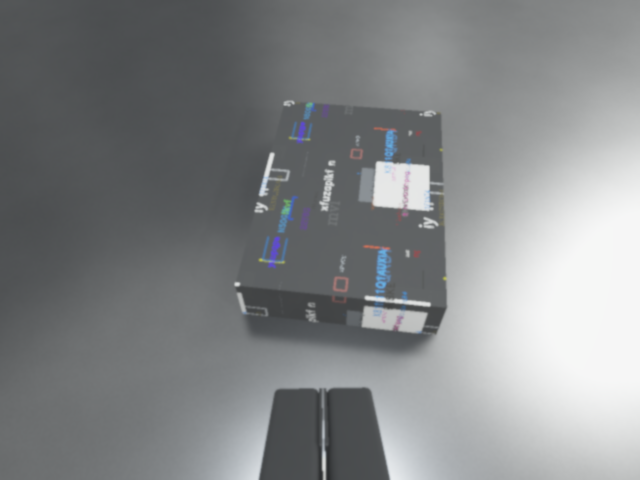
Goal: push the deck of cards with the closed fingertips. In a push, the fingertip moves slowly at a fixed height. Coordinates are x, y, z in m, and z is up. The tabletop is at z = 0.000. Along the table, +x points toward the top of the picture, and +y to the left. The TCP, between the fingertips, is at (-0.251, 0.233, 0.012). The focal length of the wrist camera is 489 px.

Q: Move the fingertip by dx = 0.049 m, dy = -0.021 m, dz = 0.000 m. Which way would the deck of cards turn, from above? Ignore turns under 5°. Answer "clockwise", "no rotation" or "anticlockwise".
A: anticlockwise

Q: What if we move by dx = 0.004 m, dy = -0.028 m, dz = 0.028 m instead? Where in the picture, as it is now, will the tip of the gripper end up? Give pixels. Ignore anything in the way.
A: (454, 360)
